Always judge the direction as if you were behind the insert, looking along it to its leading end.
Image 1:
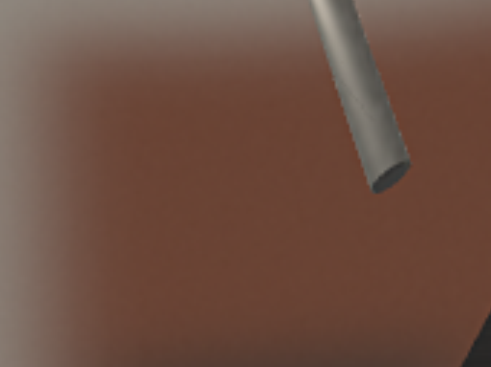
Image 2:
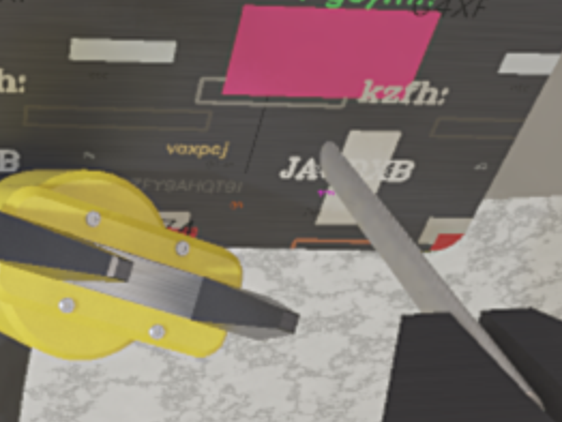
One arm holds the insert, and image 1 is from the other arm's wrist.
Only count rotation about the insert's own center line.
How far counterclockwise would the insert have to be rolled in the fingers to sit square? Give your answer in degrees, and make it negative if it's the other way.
-13
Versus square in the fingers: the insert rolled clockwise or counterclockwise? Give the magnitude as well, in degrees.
Counterclockwise, 13 degrees
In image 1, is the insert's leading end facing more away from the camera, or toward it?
Toward
